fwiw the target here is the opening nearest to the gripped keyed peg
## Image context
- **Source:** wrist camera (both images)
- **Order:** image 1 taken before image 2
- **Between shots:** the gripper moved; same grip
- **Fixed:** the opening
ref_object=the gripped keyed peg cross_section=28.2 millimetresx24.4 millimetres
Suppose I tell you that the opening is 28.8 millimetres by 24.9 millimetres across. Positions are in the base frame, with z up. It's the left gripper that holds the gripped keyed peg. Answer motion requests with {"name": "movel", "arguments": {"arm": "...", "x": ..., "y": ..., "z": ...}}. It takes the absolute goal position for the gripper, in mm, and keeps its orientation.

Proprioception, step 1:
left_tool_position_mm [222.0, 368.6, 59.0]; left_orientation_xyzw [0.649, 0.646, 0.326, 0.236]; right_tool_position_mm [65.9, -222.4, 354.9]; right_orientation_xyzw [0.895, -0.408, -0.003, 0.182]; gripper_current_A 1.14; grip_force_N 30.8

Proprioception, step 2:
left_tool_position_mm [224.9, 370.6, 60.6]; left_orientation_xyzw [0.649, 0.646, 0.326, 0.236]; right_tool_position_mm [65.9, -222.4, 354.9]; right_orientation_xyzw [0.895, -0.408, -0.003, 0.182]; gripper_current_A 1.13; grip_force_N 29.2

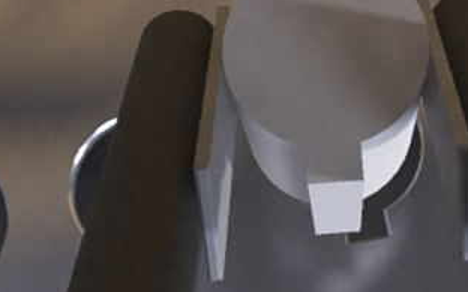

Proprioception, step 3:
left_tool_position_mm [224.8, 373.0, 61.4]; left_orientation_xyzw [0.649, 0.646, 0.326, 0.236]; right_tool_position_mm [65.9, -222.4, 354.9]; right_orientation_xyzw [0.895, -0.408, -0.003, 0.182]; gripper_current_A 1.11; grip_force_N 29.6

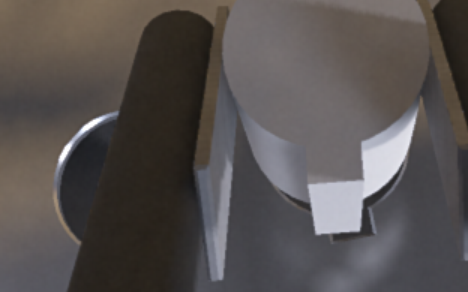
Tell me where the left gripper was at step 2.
[224.9, 370.6, 60.6]
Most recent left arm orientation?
[0.649, 0.646, 0.326, 0.236]
